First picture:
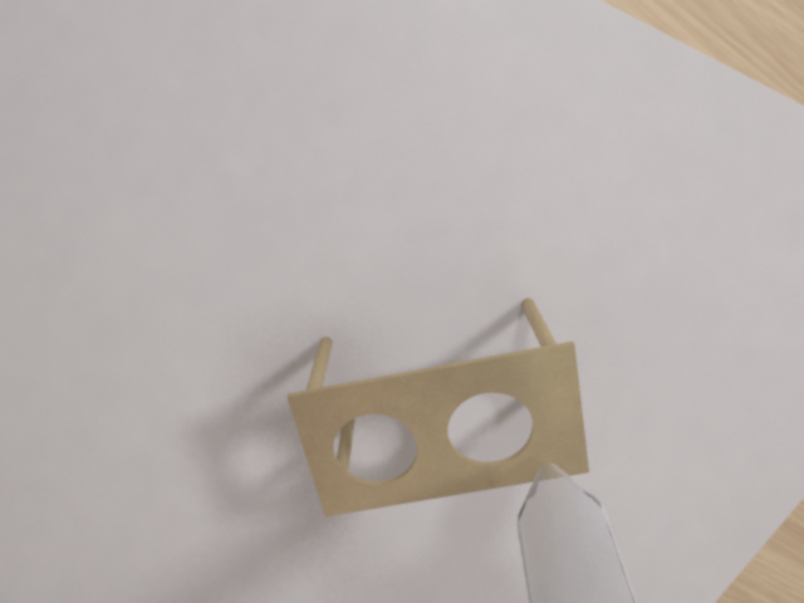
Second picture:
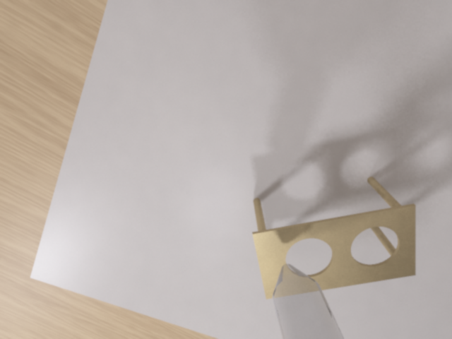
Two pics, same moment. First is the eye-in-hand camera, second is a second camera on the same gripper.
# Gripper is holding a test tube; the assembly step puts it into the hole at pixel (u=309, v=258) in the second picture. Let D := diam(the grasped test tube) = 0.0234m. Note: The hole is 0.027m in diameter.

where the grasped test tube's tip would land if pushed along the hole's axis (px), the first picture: (538, 442)
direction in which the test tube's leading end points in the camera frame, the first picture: [0.06, -0.39, 0.92]
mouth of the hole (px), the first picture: (490, 430)
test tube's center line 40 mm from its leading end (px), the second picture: (308, 328)
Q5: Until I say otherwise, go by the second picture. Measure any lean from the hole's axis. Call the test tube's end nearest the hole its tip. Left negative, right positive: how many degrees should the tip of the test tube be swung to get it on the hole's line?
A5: 4°
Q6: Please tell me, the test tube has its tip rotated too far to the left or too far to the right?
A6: Too far to the left.
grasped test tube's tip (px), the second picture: (287, 268)
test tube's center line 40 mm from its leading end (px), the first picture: (576, 581)
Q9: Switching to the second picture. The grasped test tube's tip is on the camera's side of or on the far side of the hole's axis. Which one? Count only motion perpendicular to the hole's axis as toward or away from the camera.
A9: camera's side
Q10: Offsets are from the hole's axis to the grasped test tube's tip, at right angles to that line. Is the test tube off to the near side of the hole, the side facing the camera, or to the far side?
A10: near
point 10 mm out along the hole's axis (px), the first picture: (495, 449)
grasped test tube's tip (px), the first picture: (548, 470)
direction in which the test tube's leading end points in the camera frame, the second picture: [-0.06, -0.36, 0.93]
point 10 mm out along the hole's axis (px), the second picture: (313, 269)
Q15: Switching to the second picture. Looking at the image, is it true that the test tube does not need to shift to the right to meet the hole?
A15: No
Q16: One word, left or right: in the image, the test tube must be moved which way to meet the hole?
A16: right
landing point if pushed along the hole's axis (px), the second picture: (282, 251)
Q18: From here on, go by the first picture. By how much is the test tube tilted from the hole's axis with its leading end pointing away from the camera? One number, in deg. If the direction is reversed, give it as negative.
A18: 0
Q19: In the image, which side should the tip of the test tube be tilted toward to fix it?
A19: Left
